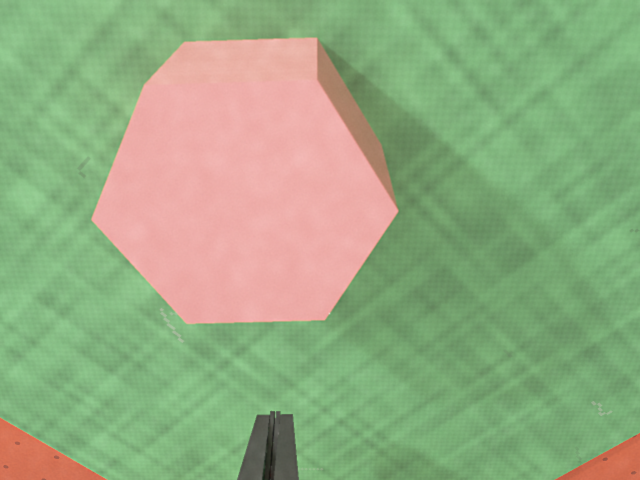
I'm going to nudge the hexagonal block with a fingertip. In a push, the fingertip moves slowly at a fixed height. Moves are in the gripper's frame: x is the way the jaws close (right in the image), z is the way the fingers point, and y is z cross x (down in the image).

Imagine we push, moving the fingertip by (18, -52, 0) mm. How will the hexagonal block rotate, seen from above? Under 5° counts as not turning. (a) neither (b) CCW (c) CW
b
